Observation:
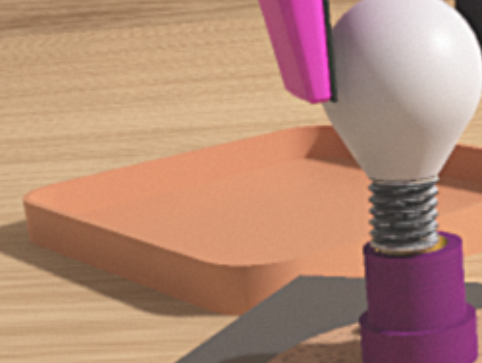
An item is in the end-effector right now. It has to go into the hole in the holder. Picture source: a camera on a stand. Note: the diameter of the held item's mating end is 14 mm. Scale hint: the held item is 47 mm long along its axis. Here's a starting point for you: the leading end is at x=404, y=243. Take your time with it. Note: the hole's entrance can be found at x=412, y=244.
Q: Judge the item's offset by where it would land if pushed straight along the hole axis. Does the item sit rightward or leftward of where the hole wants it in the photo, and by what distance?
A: Leftward, 1.6 mm

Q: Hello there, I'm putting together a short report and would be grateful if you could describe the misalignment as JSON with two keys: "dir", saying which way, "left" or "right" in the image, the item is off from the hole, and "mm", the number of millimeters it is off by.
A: {"dir": "left", "mm": 1.6}

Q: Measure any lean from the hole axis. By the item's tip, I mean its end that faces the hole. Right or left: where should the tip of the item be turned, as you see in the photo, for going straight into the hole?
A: right

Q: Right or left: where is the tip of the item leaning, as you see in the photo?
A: left

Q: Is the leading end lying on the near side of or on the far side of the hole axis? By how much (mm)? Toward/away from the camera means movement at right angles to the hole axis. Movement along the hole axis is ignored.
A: near side, 4.7 mm

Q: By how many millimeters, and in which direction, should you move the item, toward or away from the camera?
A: 4.7 mm away from the camera
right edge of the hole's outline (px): x=448, y=241
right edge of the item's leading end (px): x=438, y=242
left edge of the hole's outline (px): x=375, y=247
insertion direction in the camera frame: [0.10, 0.91, 0.40]
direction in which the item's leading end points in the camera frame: [0.05, 0.92, 0.38]
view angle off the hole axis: 74°
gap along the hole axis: 1.5 mm
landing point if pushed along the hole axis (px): x=404, y=251
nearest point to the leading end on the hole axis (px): x=411, y=236
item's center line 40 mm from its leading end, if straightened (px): x=389, y=33
